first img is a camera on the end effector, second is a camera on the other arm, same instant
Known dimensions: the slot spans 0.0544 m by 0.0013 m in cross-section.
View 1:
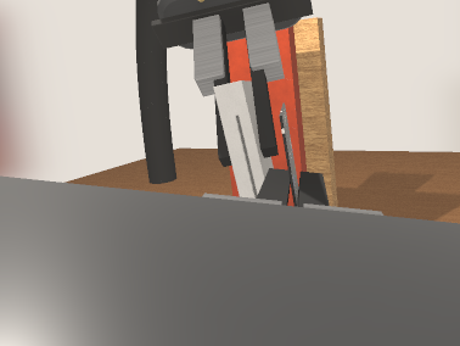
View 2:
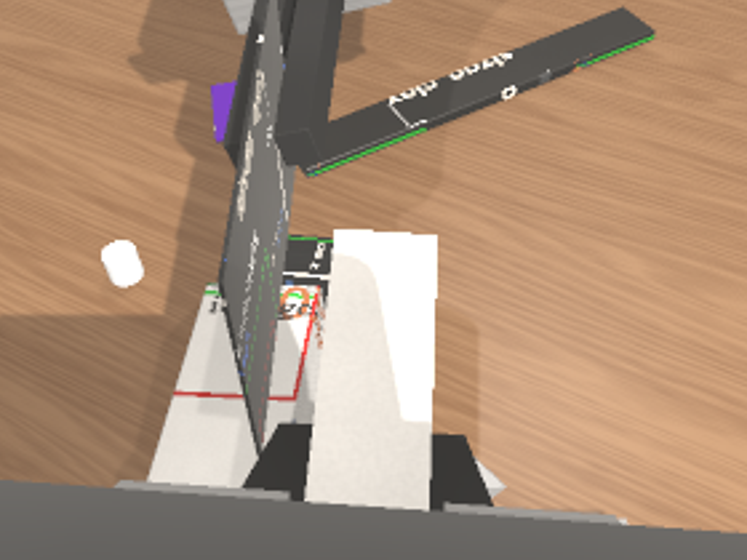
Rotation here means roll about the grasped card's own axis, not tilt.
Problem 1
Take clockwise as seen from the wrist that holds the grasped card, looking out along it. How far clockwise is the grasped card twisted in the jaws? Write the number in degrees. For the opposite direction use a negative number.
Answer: -15

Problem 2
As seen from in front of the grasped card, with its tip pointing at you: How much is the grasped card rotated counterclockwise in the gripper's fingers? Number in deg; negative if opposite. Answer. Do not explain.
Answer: -15
